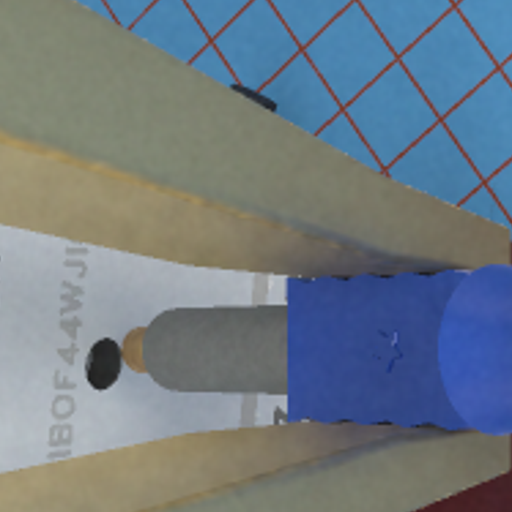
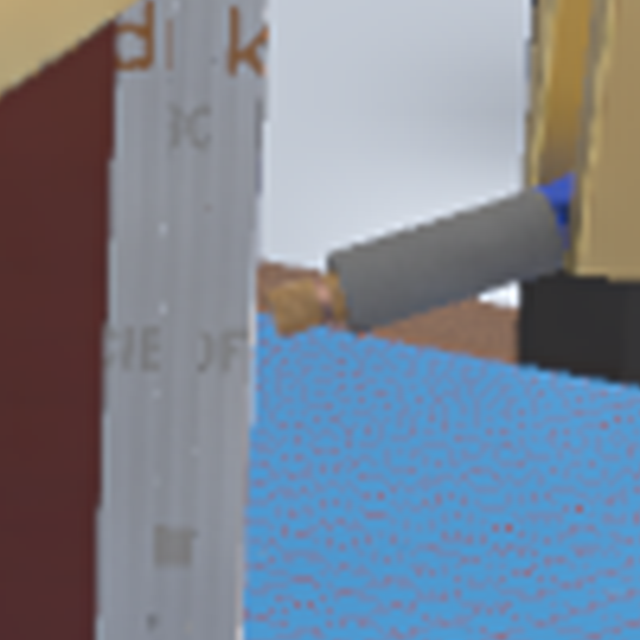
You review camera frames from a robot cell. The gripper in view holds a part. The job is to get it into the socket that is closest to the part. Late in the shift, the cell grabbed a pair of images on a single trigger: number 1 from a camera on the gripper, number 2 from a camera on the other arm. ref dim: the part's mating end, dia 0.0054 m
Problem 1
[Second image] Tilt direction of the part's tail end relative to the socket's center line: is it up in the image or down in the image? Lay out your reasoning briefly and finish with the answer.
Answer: Tip at (272, 315)
30 mm back along its center line: (537, 231)
If it were straight, that would be at (555, 323)
The difference has a component of 92.0 px up in the image
At about 9.23 px/mm, that's 92.0 / 9.23 = 10.0 mm
Its tail end leans asin(10.0 / 30) = 19° that way, so its tip points down in the image
Answer: up
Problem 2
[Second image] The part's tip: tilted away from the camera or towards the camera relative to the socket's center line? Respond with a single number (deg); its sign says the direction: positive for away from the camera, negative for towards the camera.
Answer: -5
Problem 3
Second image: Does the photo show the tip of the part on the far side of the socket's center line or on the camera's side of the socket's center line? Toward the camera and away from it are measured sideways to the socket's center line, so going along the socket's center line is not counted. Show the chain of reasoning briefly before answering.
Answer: The second image: tip at (272, 315), socket at (240, 300)
The first image: tip at (141, 349), socket at (104, 364)
Let g be the gap along the axis, d the offset away from the second image's camera, and s the offset downward in the second image
s ≈ 1.4 mm
In the second image it looks 3.5 mm out along the axis: 1.0 g - 0.02 d = 3.5
In the first image it looks -2.3 mm across the axis (down is positive): -1.0 d + 0.03 s = -2.3
Solving: g = 3.5 mm, d = 2.3 mm
Answer: far side
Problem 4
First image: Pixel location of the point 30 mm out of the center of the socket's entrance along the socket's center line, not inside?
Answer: (328, 401)
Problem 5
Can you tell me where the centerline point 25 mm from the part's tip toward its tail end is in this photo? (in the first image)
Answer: (277, 349)
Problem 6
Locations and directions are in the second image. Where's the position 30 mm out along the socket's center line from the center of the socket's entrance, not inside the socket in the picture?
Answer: (526, 309)
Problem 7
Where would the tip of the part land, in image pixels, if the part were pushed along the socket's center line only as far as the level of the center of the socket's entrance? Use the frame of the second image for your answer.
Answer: (239, 314)
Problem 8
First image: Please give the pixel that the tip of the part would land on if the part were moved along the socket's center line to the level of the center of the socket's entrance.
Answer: (116, 345)
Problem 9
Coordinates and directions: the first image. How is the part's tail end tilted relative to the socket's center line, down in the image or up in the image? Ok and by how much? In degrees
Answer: 5° up
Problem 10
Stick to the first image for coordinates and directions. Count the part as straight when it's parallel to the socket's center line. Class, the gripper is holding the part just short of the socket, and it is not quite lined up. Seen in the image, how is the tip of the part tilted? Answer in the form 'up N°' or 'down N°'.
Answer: down 5°
